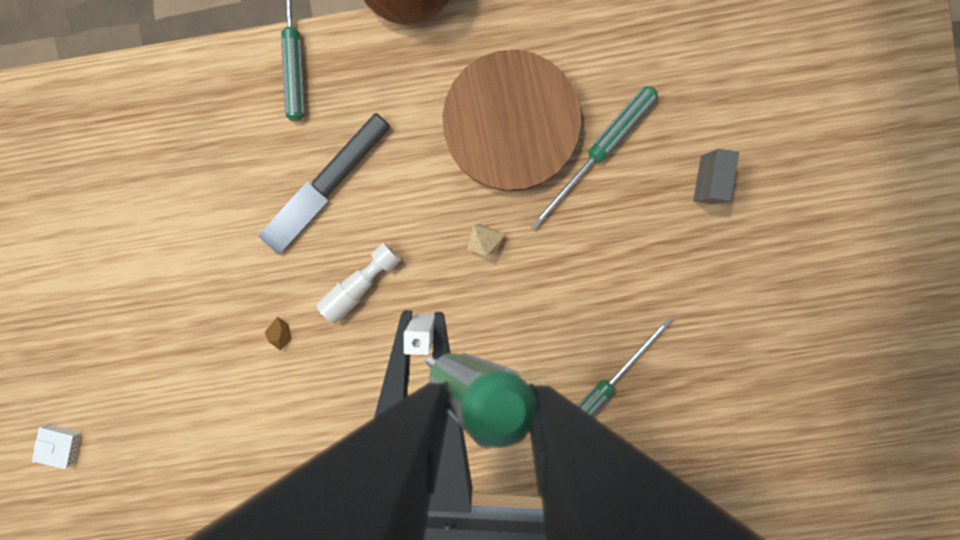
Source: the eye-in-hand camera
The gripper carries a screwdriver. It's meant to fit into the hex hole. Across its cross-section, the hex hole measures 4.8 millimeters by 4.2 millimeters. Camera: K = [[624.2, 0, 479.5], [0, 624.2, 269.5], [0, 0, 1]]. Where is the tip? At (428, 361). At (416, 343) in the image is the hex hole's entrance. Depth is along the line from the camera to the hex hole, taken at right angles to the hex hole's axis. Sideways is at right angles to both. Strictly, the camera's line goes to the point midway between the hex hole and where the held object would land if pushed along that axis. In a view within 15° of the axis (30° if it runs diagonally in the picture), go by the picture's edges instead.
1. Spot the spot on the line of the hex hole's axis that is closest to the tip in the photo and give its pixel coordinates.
(413, 351)
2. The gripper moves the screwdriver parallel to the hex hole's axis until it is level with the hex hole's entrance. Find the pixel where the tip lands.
(431, 352)
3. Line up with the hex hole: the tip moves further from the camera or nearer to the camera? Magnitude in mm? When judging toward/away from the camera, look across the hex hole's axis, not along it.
1.4 mm nearer
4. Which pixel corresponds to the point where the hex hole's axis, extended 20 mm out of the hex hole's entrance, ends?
(410, 357)
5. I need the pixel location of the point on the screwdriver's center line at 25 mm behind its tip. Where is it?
(435, 365)
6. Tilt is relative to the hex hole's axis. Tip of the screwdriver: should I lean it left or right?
Right.
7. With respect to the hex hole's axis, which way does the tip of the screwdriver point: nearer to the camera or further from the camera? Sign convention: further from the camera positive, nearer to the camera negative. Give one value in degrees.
17
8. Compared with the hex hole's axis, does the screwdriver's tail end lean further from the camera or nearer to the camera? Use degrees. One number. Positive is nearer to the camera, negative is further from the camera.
17
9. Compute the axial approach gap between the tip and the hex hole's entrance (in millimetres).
12.3
